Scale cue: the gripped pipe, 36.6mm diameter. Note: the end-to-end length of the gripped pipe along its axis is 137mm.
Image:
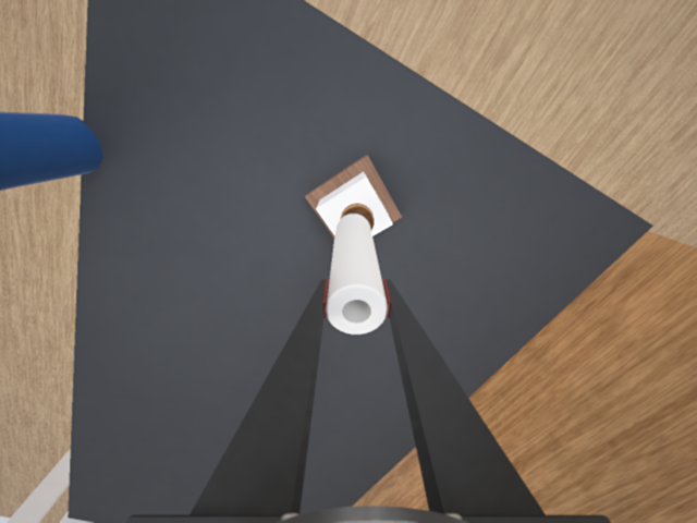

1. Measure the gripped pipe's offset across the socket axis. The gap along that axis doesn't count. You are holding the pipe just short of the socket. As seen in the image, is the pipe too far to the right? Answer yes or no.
No
